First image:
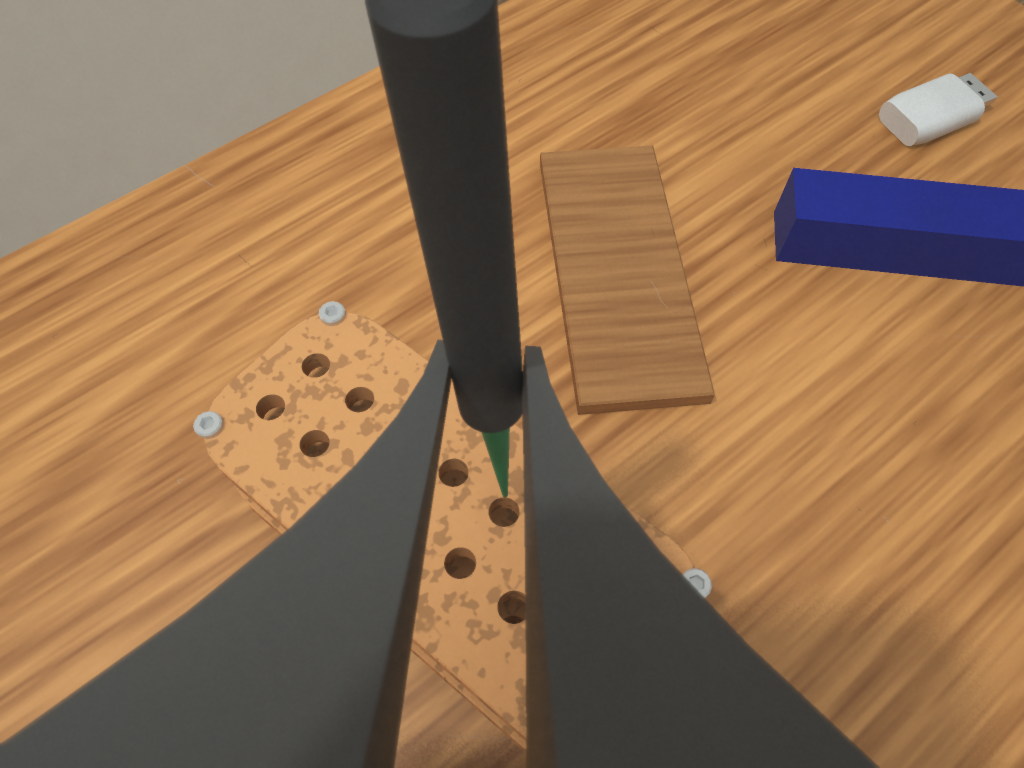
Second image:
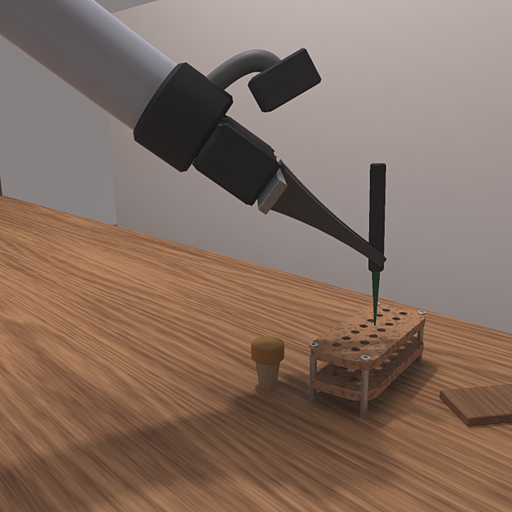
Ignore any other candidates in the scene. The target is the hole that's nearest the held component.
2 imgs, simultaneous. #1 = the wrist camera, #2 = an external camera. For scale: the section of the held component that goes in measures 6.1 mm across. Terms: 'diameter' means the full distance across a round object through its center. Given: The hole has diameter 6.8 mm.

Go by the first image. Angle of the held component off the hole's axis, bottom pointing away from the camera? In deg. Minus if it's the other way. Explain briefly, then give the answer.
If it were straight, the held component would be seen about 21° from end-on
It's seen about 21° from end-on
Its tail end leans 21 - 21 = 0°
Answer: 0

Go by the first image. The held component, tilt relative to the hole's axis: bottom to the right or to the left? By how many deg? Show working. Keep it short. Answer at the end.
Bottom at (505, 494)
50 mm back along its center line: (488, 379)
If it were straight, that would be at (504, 377)
The difference has a component of 16.9 px to the left
At about 6.47 px/mm, that's 16.9 / 6.47 = 2.6 mm
Its tail end leans asin(2.6 / 50) = 3° that way, so its bottom points to the right
Answer: 3° right

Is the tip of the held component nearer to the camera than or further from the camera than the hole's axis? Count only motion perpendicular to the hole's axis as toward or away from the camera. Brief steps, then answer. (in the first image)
The first image: bottom at (505, 494), hole at (504, 511)
The second image: bottom at (374, 325), hole at (373, 336)
Let g be the gap along the axis, d the offset away from the first image's camera, and s the offset to the right in the first image
s ≈ 0.2 mm
In the first image it looks 3.6 mm out along the axis: 0.34 g + 0.94 d = 3.6
In the second image it looks 7.8 mm out along the axis: 0.93 g + 0.1 d - 0.36 s = 7.8
Solving: g = 8.4 mm, d = 0.8 mm
Answer: further
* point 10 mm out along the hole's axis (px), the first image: (503, 495)
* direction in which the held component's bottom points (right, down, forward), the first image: [0.05, 0.48, 0.88]
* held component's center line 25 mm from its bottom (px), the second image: (375, 292)
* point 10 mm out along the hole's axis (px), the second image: (373, 323)
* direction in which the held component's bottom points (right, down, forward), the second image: [0.02, 0.98, 0.19]
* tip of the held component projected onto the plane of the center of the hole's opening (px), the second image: (374, 336)
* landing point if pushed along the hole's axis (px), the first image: (505, 508)

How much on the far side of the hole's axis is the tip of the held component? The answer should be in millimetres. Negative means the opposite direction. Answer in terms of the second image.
0.0
